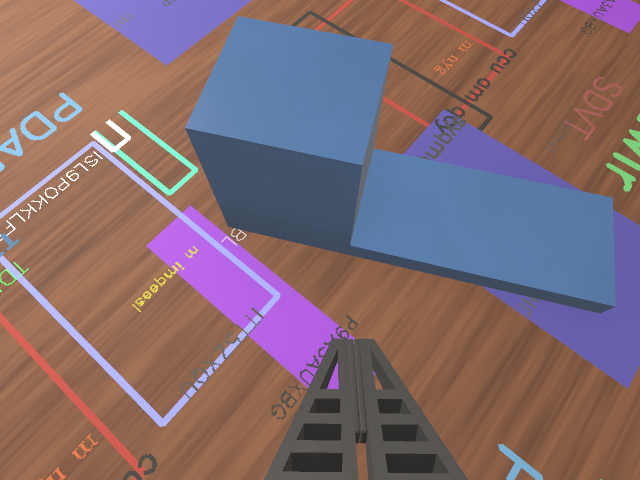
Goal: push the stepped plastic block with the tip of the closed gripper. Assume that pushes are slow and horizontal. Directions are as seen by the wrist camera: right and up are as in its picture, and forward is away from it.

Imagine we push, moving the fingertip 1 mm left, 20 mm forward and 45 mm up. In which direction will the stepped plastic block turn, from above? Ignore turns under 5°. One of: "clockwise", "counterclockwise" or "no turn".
no turn
